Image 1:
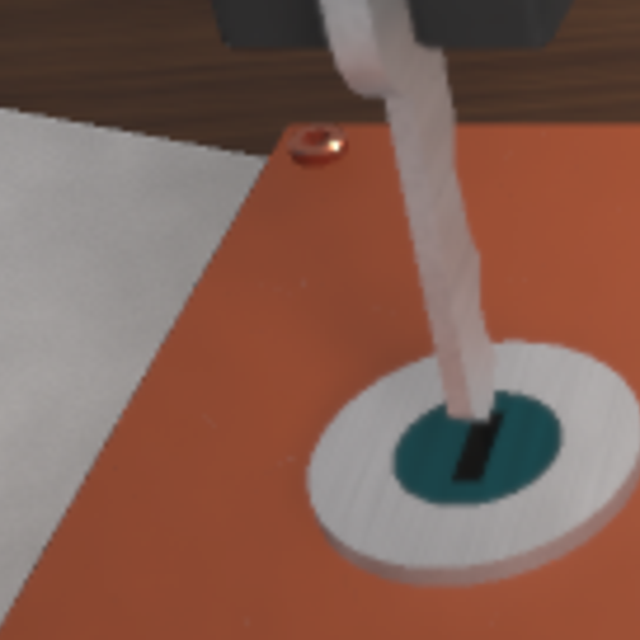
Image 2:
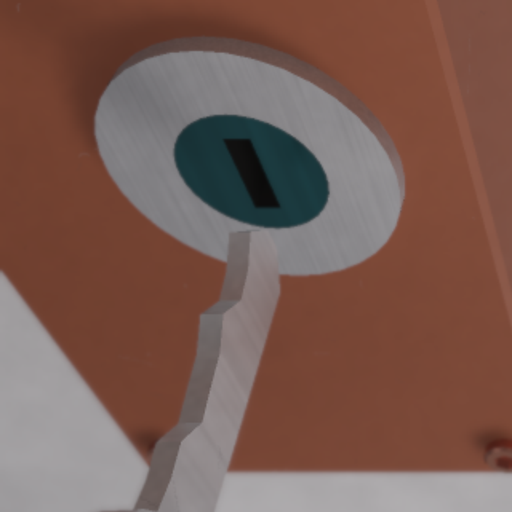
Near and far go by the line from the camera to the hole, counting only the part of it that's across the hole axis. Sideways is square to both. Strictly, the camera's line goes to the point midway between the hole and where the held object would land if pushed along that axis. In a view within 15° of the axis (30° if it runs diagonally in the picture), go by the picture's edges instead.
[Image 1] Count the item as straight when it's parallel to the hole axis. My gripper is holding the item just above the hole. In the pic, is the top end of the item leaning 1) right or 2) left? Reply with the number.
1
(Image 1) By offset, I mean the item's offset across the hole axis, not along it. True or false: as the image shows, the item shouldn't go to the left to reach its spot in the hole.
False
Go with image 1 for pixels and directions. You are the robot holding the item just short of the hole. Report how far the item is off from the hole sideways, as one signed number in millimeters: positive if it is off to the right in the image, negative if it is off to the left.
+0.7 mm
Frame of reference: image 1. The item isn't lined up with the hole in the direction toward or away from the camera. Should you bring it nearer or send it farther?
Farther
